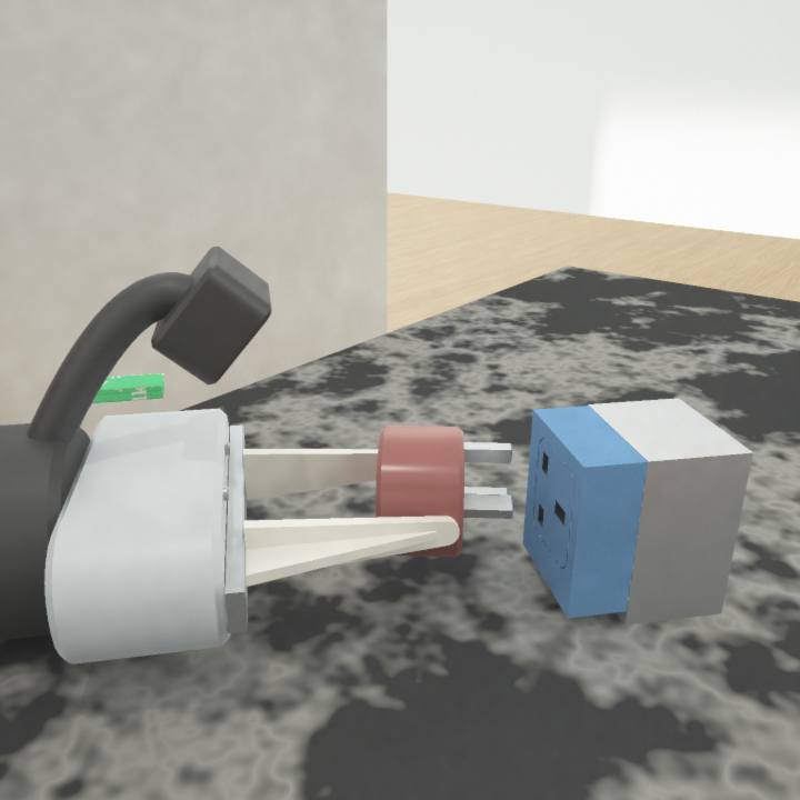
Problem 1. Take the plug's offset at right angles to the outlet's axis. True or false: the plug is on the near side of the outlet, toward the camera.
False
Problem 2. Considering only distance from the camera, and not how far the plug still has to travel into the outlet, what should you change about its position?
Move it closer to the camera
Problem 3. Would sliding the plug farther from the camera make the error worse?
Yes
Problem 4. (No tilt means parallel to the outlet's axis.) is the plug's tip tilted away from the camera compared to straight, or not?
no
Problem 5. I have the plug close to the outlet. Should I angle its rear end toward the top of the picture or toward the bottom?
Bottom
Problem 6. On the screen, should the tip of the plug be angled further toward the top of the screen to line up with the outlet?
Yes
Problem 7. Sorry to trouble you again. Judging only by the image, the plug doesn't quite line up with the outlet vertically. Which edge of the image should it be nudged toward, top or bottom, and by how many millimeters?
Bottom, 4.7 mm
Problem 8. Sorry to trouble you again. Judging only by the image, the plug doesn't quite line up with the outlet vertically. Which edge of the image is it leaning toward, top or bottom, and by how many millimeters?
Top, 4.7 mm
